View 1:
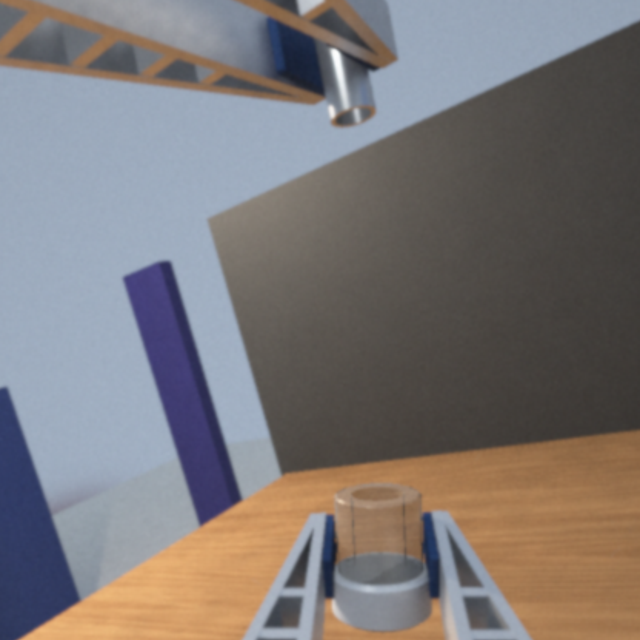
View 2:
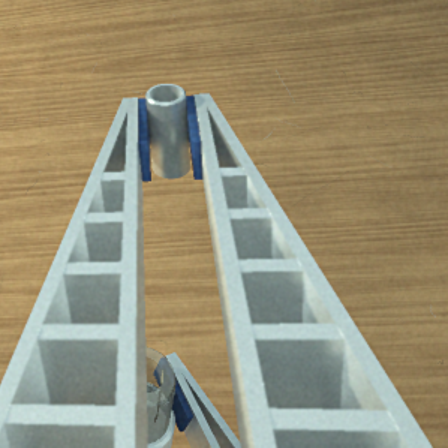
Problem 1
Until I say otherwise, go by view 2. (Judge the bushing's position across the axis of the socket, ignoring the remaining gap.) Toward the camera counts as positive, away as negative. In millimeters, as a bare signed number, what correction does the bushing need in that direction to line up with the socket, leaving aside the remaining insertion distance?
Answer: -2
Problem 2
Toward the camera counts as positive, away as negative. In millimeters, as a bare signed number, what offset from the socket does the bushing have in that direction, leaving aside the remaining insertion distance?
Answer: 2
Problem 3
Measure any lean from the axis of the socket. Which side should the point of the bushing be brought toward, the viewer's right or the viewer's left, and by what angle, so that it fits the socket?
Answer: The viewer's left, 10°
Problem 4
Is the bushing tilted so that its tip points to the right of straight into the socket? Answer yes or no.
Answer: yes
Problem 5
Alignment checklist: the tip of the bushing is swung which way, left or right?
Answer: right
